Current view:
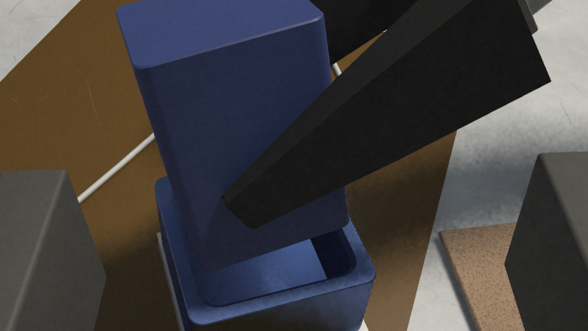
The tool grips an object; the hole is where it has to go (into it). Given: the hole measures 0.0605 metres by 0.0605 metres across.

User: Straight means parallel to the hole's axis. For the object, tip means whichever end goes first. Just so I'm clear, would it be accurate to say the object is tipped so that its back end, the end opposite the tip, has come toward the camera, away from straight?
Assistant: No
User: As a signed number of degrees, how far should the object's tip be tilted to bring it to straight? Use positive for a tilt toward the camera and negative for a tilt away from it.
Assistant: -13.4°
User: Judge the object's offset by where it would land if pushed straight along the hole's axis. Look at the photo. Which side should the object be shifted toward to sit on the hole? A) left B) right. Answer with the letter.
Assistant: B
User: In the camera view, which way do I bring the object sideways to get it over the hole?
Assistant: To the right
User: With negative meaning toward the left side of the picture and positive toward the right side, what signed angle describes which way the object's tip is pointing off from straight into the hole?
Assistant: +12.5°
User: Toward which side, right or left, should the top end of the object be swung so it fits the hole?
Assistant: right
